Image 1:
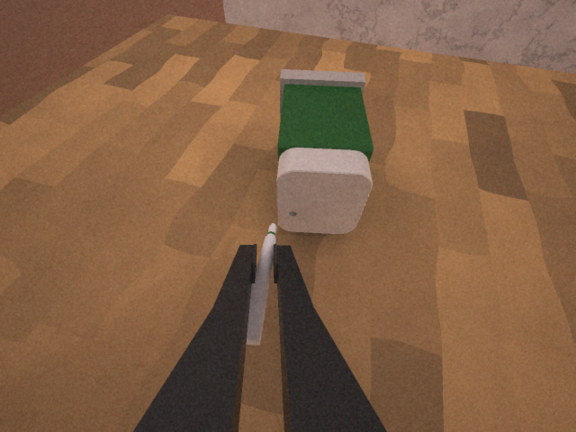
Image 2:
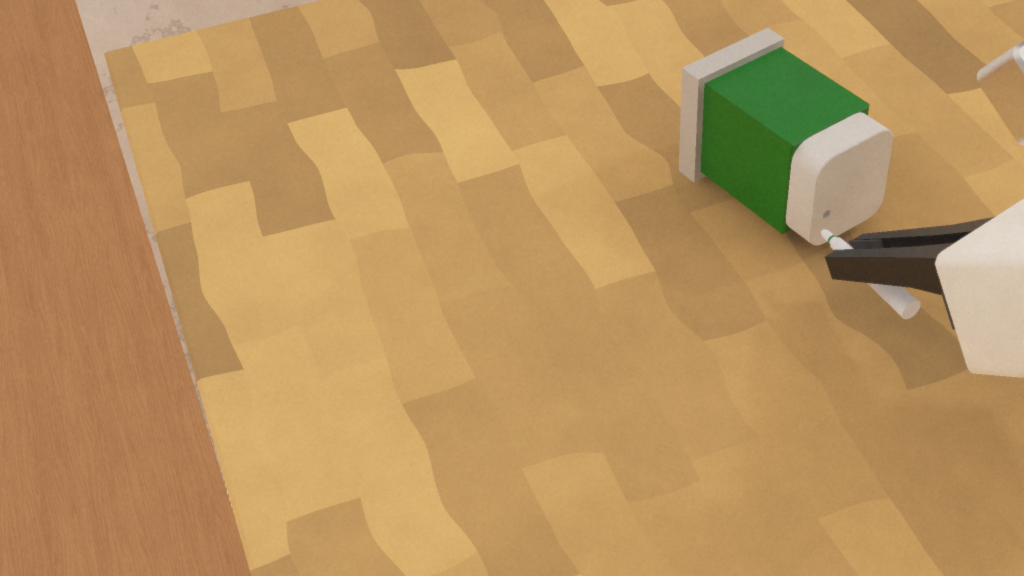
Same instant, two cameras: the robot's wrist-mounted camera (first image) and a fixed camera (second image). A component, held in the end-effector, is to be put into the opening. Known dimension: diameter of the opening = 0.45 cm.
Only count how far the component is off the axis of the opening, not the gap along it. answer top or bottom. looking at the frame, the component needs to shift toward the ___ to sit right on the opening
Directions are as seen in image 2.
top
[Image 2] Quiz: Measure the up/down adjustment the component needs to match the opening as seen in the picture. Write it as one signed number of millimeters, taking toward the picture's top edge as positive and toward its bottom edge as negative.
+7 mm
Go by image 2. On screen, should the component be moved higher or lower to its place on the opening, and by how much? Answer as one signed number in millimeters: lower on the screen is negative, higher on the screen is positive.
+7 mm
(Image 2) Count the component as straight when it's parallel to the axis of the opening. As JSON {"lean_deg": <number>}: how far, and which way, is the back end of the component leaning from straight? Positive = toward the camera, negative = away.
{"lean_deg": 4}
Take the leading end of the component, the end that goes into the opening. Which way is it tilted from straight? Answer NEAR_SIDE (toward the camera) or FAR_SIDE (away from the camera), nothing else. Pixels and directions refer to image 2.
FAR_SIDE
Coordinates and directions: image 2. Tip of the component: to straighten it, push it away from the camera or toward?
Toward
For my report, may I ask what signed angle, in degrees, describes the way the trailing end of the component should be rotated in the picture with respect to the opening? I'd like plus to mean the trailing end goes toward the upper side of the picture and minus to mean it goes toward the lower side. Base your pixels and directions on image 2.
+4°
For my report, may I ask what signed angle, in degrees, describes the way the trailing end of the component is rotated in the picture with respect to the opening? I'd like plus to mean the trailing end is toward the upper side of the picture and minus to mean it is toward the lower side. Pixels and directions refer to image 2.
-4°
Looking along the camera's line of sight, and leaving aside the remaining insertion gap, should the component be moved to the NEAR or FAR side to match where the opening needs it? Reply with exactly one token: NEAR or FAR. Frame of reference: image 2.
FAR
